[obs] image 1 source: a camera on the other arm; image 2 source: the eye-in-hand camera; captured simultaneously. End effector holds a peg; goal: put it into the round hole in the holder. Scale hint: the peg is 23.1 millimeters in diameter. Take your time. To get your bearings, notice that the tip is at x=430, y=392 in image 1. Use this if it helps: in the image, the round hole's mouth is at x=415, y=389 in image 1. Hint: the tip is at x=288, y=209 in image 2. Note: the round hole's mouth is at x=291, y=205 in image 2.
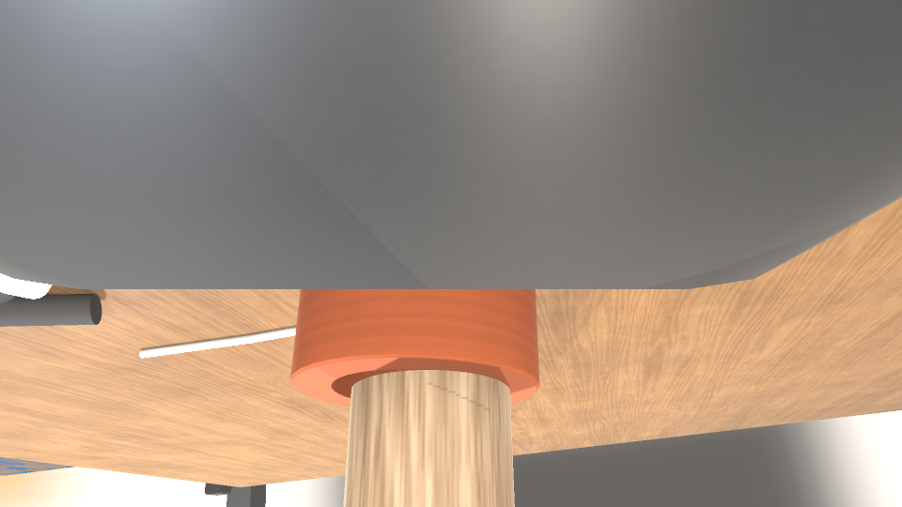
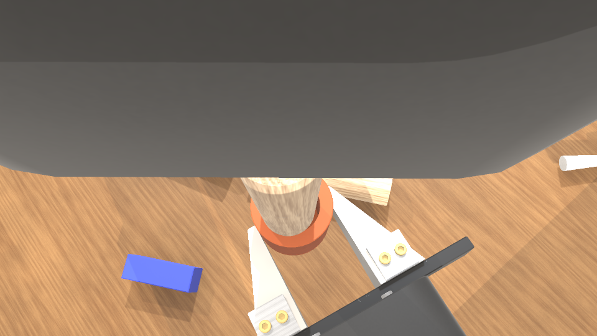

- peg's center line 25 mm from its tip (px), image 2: x=286, y=198
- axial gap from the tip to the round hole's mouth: 1 mm
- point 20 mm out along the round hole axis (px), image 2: x=290, y=194

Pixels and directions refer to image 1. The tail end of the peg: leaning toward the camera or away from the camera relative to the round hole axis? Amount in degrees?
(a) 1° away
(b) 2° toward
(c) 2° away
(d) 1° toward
b

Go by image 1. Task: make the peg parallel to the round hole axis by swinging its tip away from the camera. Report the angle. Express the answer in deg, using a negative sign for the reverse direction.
-2

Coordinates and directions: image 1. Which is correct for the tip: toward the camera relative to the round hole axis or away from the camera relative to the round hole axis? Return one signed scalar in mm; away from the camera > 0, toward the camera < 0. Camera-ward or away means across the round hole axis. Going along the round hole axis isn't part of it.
-1

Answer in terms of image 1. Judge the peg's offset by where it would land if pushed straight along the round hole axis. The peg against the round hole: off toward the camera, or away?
toward the camera

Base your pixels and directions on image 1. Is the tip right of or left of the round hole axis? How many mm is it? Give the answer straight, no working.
2 mm right
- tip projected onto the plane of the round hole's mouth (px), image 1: x=431, y=388
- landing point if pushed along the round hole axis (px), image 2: x=288, y=209
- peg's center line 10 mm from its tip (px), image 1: x=429, y=463

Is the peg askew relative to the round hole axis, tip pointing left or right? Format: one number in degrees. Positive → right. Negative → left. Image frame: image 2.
0
